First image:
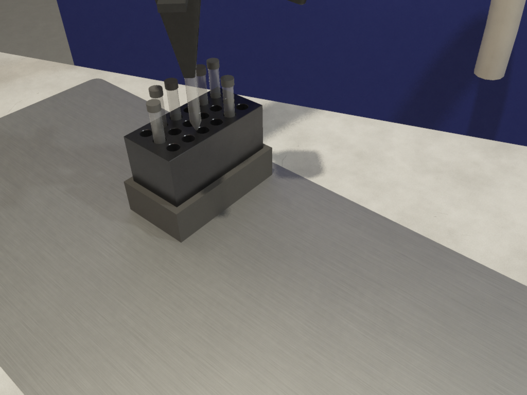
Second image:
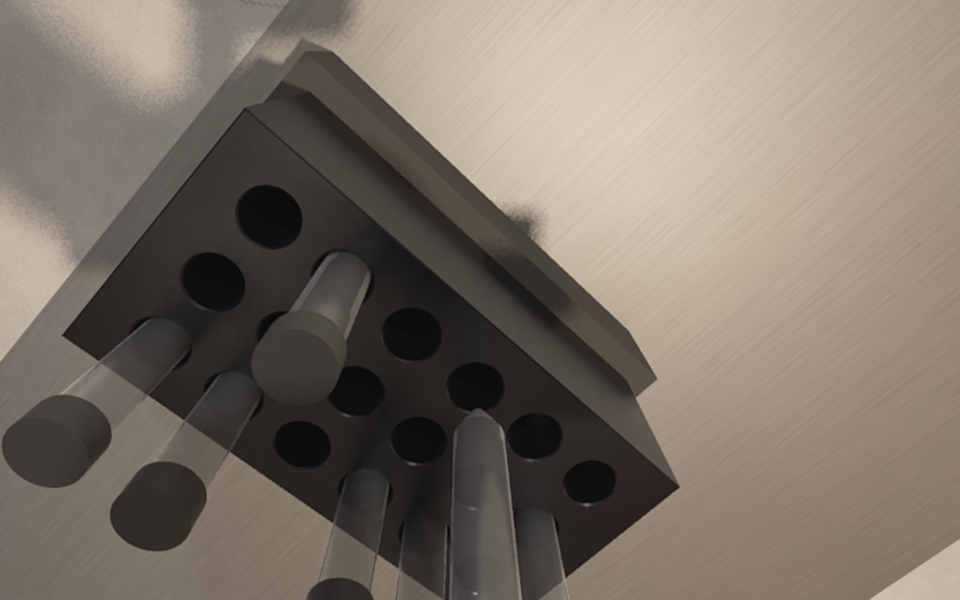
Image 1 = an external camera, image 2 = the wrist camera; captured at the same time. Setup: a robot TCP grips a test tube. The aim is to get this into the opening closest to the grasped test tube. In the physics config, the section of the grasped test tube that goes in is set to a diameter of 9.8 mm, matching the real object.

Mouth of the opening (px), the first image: (202, 129)
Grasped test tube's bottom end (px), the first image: (196, 129)
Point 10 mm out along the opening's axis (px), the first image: (201, 120)
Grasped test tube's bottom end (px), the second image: (478, 413)
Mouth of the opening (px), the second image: (475, 388)
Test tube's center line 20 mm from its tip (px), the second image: (480, 474)
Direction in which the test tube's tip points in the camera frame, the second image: [-0.03, -0.35, 0.94]
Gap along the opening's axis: 1 mm
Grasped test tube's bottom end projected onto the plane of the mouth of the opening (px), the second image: (477, 411)
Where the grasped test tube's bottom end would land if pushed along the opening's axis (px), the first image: (196, 130)

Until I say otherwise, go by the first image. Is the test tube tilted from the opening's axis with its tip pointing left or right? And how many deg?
0°

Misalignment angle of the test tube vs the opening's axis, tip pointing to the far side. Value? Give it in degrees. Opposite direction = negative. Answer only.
0
